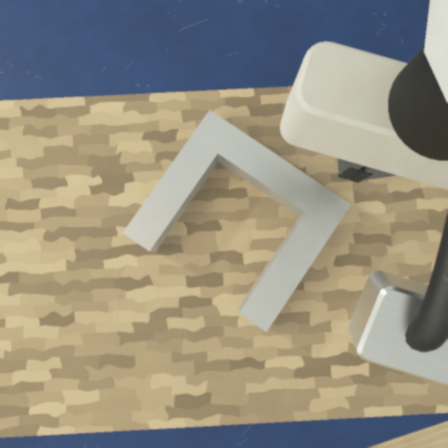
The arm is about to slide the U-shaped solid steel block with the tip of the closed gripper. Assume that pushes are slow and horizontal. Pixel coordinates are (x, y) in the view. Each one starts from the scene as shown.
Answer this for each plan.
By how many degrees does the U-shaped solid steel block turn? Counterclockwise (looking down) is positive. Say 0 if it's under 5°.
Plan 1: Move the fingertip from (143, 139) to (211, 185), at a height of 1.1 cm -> 0
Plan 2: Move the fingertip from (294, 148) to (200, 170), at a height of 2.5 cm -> 27
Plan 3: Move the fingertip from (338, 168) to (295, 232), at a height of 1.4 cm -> -23
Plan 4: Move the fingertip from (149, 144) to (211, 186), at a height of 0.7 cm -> 0
